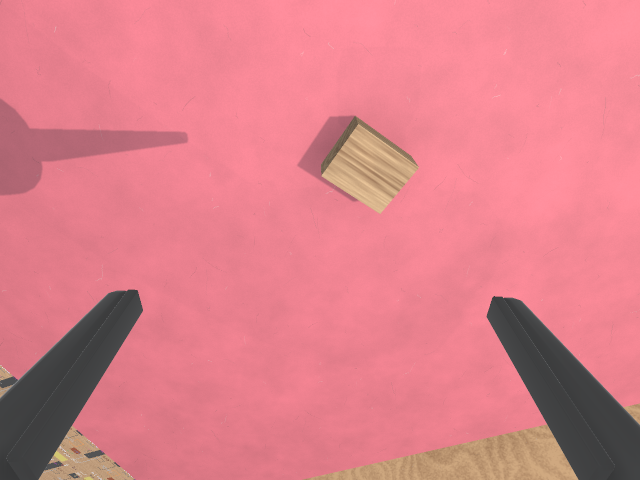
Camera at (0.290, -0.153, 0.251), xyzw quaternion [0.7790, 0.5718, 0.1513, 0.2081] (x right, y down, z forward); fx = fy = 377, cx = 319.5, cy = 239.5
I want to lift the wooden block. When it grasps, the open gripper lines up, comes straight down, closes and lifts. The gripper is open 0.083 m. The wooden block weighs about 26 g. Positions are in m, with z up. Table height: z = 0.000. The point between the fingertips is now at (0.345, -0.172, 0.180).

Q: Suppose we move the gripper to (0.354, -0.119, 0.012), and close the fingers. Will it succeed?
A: No

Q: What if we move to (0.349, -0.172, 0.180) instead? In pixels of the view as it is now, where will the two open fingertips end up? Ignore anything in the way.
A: (151, 313) and (490, 319)

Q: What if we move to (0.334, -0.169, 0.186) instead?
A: (115, 276) and (511, 283)
